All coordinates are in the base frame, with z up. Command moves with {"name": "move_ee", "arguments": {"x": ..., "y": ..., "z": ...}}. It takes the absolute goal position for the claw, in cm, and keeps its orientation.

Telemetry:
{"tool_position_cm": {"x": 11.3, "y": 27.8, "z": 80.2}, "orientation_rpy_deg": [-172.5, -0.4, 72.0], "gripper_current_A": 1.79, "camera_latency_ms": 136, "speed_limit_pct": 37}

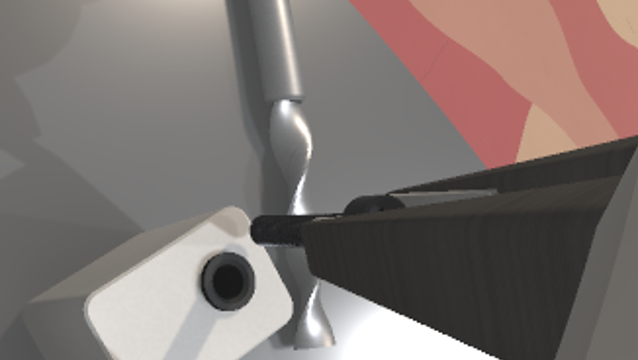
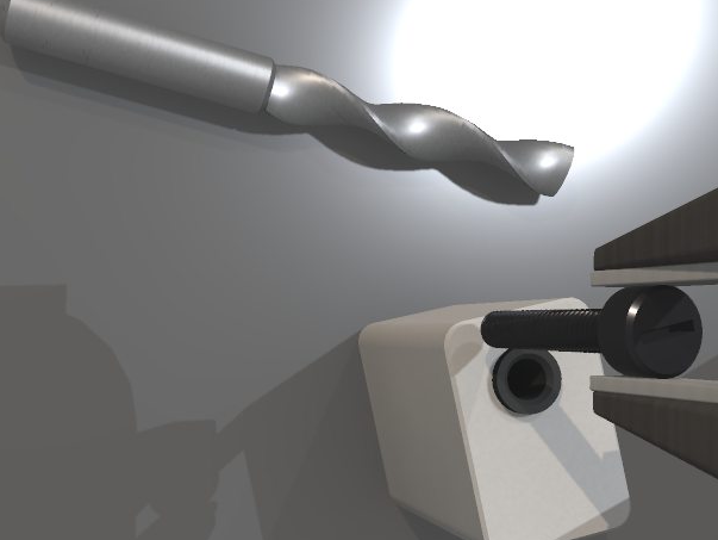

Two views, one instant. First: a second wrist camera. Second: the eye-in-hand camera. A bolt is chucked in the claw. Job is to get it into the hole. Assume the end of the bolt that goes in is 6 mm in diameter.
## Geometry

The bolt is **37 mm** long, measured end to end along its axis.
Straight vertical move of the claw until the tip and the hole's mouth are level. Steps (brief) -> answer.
Now at {"x": 11.3, "y": 27.8, "z": 80.2}
Move by {"x": 0.0, "y": 0.0, "z": -0.3}
x: 11.3 + 0.0 = 11.3
y: 27.8 + 0.0 = 27.8
z: 80.2 - 0.3 = 79.9
=> {"name": "move_ee", "arguments": {"x": 11.3, "y": 27.8, "z": 79.9}}
